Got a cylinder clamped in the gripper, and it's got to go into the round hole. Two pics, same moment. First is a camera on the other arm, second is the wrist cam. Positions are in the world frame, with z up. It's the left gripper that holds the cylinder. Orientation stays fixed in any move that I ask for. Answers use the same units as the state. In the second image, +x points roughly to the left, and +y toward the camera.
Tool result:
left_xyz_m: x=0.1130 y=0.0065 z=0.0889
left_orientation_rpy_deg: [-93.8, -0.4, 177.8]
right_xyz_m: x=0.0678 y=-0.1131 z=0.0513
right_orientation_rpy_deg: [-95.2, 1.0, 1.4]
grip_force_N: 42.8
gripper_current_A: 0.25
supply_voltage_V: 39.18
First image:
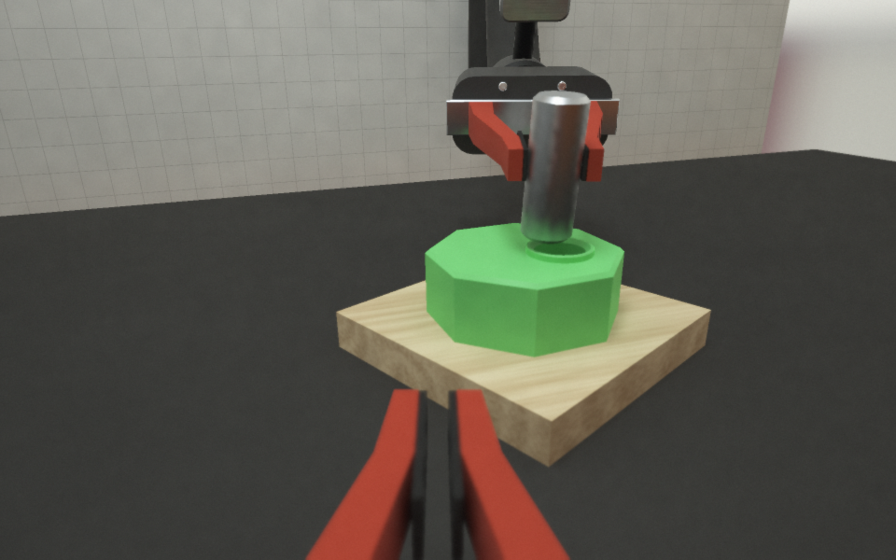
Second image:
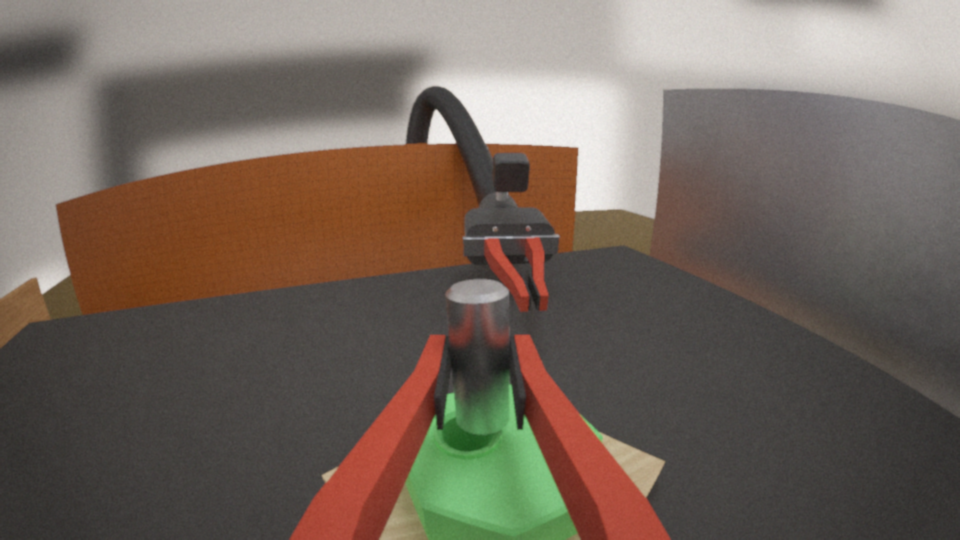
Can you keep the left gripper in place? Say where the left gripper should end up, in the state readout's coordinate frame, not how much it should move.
x=0.1130 y=0.0065 z=0.0889
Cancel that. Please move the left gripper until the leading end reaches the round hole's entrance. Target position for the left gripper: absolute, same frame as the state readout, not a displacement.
x=0.1196 y=0.0066 z=0.0842
